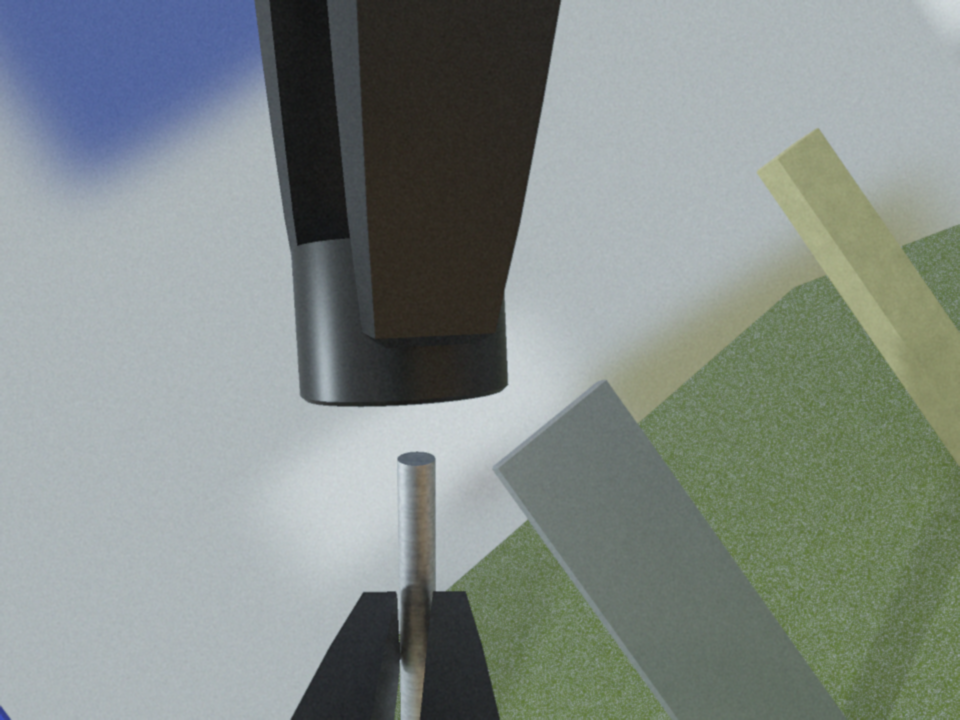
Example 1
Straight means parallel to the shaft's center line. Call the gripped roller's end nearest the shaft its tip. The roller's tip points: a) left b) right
b

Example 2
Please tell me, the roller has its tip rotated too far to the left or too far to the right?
Too far to the right.

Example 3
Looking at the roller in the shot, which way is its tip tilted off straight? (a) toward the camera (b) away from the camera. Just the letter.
a

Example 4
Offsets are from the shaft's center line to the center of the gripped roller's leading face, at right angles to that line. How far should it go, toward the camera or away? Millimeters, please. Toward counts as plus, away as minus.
+0.8 mm

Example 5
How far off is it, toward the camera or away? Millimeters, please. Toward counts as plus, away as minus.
-0.8 mm

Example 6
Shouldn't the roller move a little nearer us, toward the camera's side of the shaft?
Yes

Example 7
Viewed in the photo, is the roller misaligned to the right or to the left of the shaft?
Left

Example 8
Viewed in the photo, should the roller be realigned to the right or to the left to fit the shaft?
Right

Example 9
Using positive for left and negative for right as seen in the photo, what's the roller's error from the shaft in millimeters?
+1.4 mm
